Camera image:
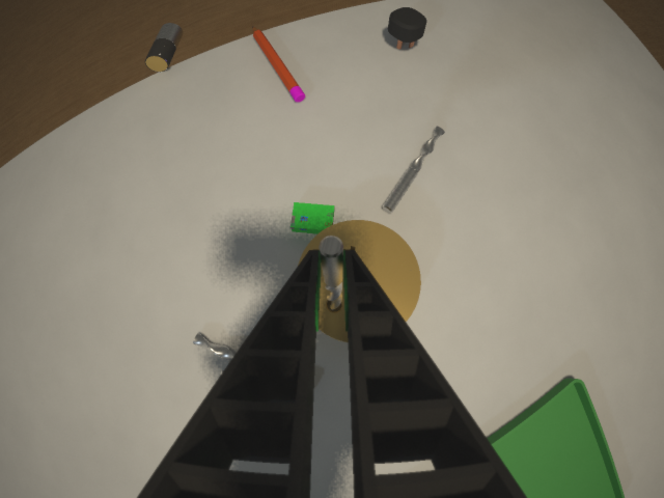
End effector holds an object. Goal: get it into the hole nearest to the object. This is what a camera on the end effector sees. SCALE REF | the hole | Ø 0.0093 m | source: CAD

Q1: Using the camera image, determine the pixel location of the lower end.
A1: [334, 302]
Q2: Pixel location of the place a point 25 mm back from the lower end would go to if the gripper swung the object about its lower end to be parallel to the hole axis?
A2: [334, 297]
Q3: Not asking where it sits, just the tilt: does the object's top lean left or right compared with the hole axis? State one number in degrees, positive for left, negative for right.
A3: 1
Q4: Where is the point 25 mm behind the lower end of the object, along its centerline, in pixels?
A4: [334, 292]
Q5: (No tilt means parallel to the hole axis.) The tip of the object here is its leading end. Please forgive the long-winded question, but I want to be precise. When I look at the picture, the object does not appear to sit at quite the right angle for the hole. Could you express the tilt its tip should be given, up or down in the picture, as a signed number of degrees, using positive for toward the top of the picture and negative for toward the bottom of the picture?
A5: +7°
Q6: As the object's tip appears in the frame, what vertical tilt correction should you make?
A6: Tip tilted up
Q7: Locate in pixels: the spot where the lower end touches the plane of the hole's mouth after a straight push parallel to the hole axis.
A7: [334, 304]
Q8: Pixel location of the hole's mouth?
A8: [334, 304]
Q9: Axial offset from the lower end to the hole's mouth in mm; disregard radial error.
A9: Unclear from nearly end-on: probably 4 to 27 mm. A look from the side would settle it.
